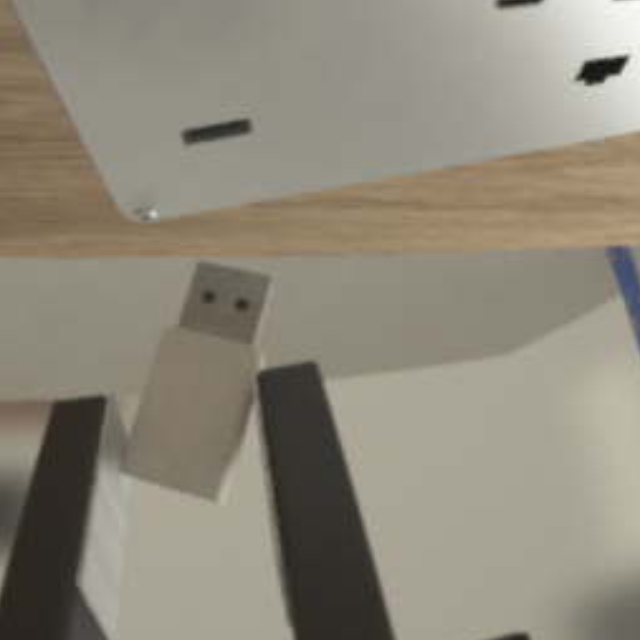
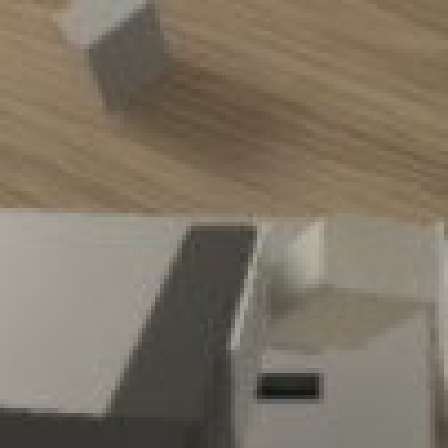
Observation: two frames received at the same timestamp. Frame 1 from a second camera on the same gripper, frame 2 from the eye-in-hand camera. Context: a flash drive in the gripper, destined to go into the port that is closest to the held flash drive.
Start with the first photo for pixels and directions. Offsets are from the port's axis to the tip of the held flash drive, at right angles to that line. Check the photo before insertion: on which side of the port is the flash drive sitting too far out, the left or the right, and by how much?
The left, 0.9 mm
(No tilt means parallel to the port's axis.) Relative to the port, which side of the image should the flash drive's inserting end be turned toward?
Left
